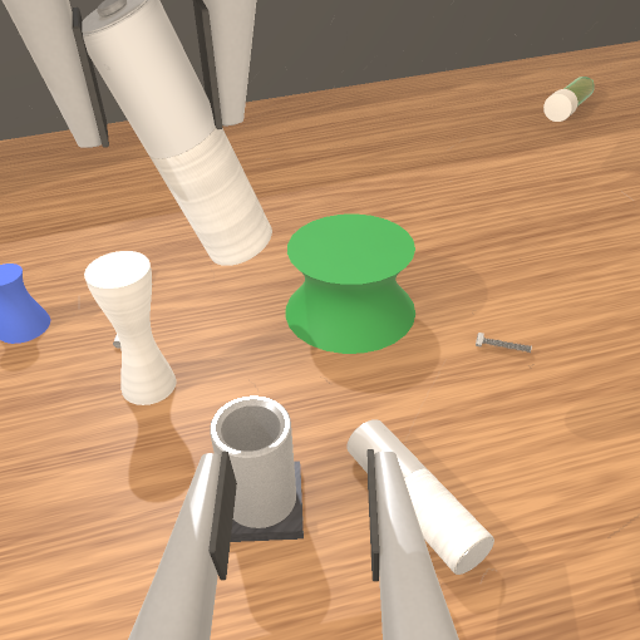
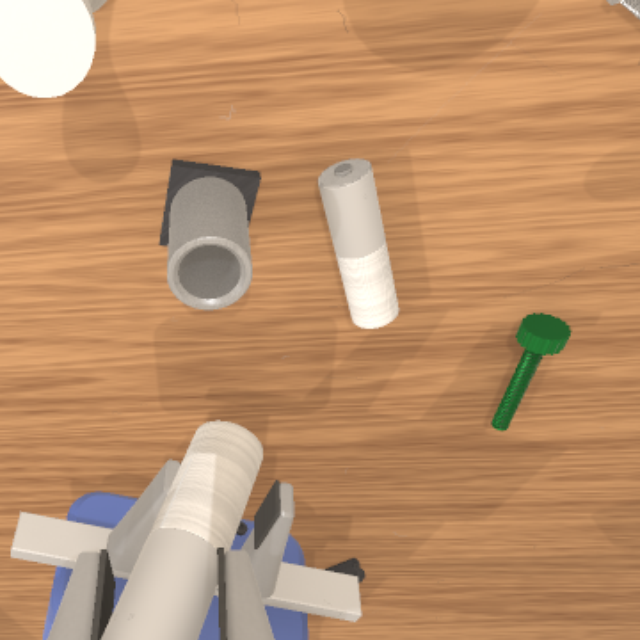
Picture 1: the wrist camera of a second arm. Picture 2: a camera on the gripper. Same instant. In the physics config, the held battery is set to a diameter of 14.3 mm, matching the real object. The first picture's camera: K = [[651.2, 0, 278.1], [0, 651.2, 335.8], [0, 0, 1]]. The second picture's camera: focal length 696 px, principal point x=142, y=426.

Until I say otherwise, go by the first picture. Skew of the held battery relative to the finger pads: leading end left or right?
right
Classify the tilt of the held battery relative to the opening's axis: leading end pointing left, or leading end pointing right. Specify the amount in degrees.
right, 18°
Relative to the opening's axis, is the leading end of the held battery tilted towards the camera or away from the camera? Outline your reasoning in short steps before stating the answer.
If it were straight, the held battery would be seen about 58° from end-on
It's seen about 56° from end-on
Its back end leans 58 - 56 = 2° towards the camera, so its leading end points away from the camera
Answer: away
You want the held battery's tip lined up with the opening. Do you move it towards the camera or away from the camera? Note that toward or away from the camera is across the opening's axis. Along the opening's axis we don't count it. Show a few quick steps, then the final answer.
The first picture: leading end at x=241, y=243, opening at x=250, y=424
The second picture: leading end at x=229, y=445, opening at x=209, y=275
Let g be the gap along the axis, d the offset away from the first picture's camera, and s the offset to the right in the first picture
s ≈ 3.3 mm
In the first picture it looks 37.7 mm out along the axis: 0.67 g + 0.74 d - 0.01 s = 37.7
In the second picture it looks 33.3 mm out along the axis: 0.55 g - 0.83 d + 0.08 s = 33.3
Solving: g = 57.9 mm, d = -1.4 mm
Answer: away
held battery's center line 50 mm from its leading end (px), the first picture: x=114, y=9
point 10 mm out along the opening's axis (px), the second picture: x=209, y=298
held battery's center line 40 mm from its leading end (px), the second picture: x=158, y=618
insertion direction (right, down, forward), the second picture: [0.06, -0.71, 0.70]
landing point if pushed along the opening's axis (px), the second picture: x=221, y=281
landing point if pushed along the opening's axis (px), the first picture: x=263, y=427
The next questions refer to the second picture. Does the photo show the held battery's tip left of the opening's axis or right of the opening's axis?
right
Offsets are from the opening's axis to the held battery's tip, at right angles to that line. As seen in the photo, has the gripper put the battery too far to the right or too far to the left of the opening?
It has put it too far to the right.
